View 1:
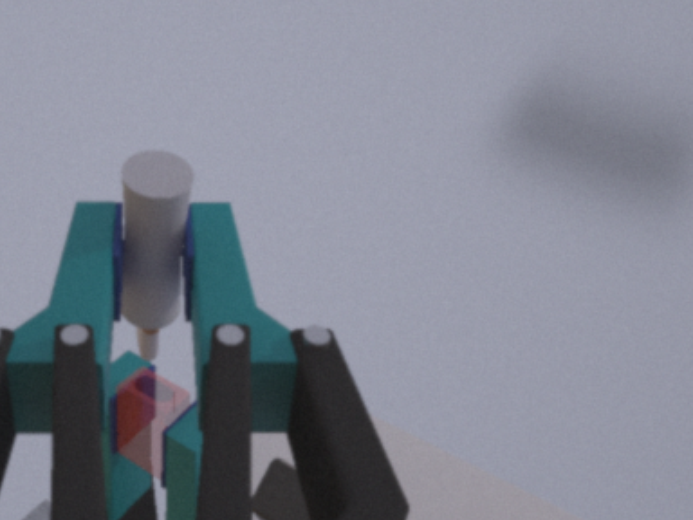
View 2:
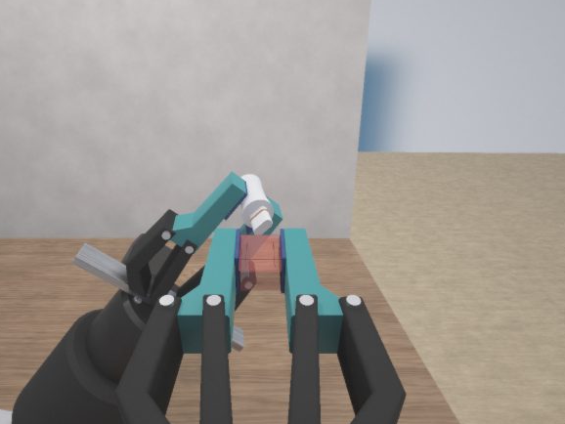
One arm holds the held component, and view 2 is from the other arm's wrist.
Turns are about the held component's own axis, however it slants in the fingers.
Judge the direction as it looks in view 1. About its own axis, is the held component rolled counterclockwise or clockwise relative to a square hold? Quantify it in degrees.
Counterclockwise, 10°
